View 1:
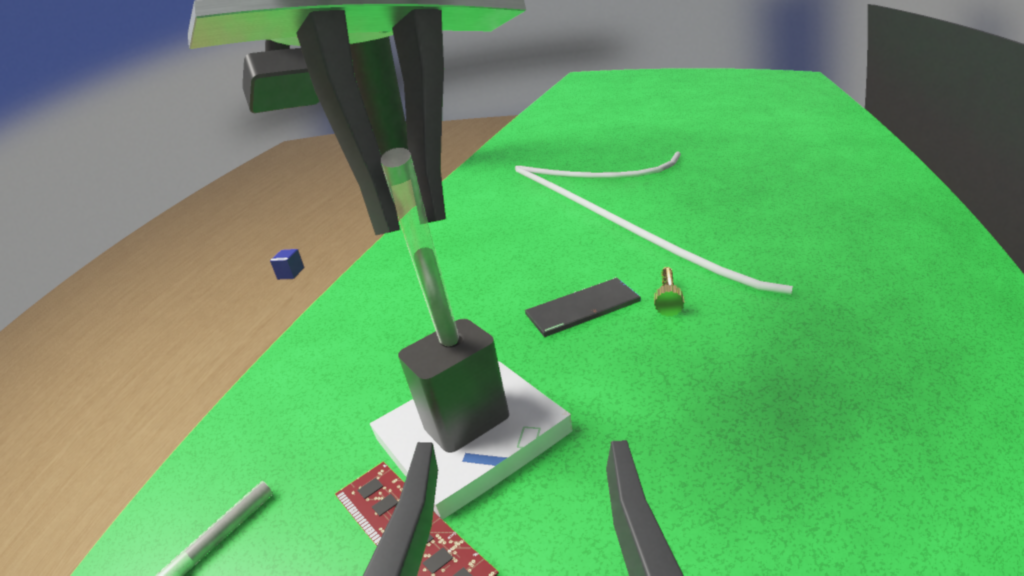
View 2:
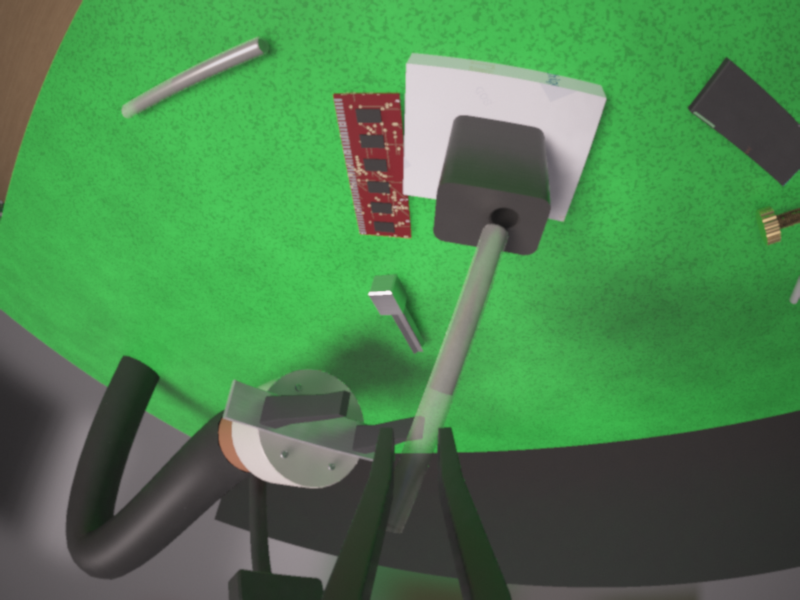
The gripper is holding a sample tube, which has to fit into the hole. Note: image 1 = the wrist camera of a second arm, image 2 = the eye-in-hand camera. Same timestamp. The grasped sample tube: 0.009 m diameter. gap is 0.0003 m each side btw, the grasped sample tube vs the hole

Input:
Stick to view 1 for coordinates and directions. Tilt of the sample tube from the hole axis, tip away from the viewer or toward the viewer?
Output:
Away
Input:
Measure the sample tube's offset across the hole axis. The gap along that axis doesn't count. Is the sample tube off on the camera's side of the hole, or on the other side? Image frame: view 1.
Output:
the camera's side
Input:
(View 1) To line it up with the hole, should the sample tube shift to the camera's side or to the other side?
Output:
the other side
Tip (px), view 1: (449, 338)
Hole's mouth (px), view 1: (452, 339)
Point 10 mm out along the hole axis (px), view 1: (447, 321)
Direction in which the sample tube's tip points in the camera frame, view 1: [0.06, 0.59, 0.80]
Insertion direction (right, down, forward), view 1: [0.14, 0.84, 0.52]
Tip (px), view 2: (496, 230)
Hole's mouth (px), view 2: (504, 219)
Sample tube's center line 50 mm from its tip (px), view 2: (448, 369)
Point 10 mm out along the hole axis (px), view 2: (503, 239)
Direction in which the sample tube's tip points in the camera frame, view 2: [0.35, -0.90, 0.25]
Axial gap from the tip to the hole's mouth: 3 mm
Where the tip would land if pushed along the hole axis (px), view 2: (496, 223)
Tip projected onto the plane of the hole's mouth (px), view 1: (450, 344)
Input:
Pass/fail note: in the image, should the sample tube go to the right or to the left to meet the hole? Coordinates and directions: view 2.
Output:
To the right
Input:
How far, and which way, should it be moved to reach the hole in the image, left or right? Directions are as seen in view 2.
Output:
3 mm right
